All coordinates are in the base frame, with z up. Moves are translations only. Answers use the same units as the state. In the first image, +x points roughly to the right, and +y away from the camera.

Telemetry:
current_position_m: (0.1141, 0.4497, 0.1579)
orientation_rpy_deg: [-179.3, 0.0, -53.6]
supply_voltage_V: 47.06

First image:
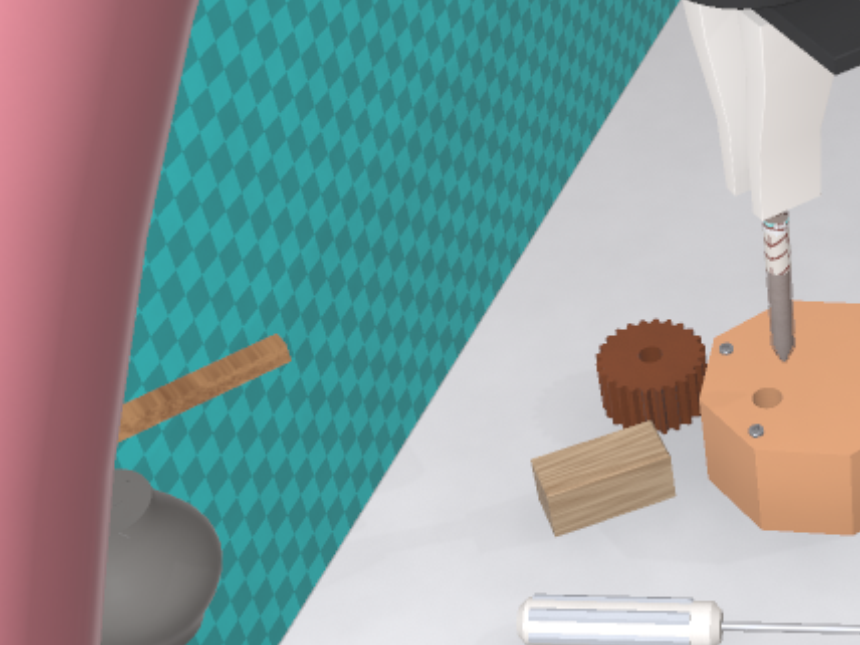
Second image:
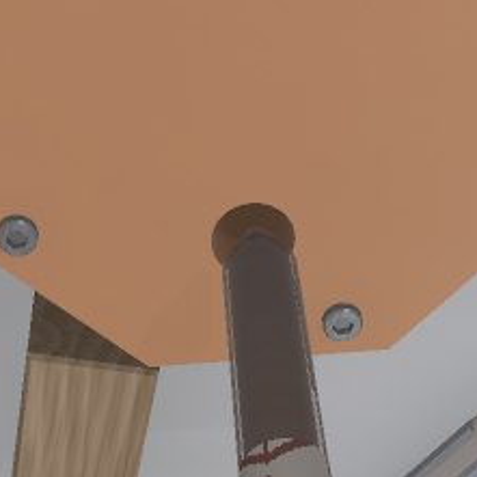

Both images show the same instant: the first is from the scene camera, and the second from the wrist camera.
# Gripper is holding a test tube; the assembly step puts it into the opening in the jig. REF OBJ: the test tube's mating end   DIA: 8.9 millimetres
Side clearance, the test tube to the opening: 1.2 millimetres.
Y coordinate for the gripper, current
0.4497 m
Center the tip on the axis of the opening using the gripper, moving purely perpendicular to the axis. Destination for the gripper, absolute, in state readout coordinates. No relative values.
(0.1076, 0.4438, 0.1579)
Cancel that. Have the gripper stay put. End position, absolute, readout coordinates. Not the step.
(0.1141, 0.4497, 0.1579)
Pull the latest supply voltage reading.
47.06 V
